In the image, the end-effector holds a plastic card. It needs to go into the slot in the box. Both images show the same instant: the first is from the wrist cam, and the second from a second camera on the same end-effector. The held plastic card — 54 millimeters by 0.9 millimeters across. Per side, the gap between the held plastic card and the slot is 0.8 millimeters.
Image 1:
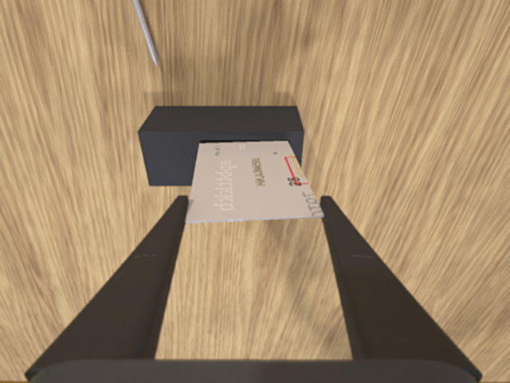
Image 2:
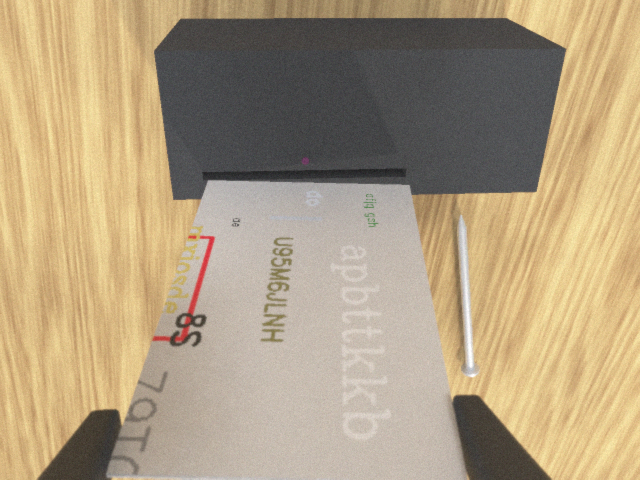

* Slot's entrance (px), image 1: (245, 141)
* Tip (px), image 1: (243, 142)
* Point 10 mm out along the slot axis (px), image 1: (244, 149)
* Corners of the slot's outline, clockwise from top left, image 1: (200, 140), (289, 140), (289, 143), (200, 143)
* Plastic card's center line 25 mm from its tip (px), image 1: (246, 158)
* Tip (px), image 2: (308, 183)
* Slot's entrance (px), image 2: (305, 174)
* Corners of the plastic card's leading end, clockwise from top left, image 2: (213, 180), (404, 184), (403, 187), (213, 182)
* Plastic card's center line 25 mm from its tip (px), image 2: (304, 238)
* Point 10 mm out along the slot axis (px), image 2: (307, 190)
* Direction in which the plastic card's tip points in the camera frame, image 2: [0.02, -0.58, 0.81]
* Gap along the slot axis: 3.6 mm
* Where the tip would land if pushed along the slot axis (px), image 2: (308, 178)
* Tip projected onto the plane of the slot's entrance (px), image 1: (244, 140)
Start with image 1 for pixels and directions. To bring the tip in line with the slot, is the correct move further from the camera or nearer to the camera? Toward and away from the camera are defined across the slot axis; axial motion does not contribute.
Further
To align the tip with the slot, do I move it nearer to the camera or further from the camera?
Further
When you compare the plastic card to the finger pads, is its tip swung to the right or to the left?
Left
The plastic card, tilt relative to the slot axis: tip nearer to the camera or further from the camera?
Further
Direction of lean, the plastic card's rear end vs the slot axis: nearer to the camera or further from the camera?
Nearer
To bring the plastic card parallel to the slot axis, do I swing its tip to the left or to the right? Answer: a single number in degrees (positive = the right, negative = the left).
4
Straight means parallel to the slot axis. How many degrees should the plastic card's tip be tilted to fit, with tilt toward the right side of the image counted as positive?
4°
